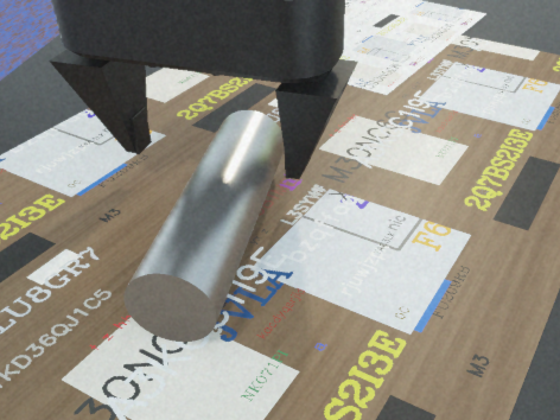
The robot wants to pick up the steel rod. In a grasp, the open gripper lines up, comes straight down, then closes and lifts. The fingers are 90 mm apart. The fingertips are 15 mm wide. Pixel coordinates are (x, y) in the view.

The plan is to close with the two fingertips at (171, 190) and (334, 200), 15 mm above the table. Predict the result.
It swings in the fingers, since they grip too far from its center of mass.
